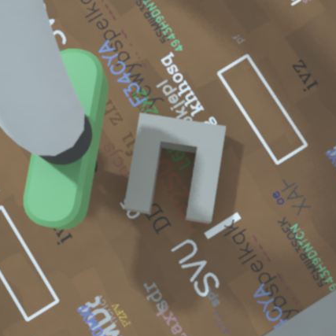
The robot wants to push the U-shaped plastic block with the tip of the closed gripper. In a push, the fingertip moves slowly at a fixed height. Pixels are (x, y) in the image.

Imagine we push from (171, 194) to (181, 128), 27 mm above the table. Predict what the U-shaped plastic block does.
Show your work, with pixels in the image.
In the image, it goes mostly up.
The center of mass is at (176, 163).
The push's line passes through the center of mass.
Pushing up, through the center of mass, slides it with almost no turn.
Answer: It slides along with almost no turn.
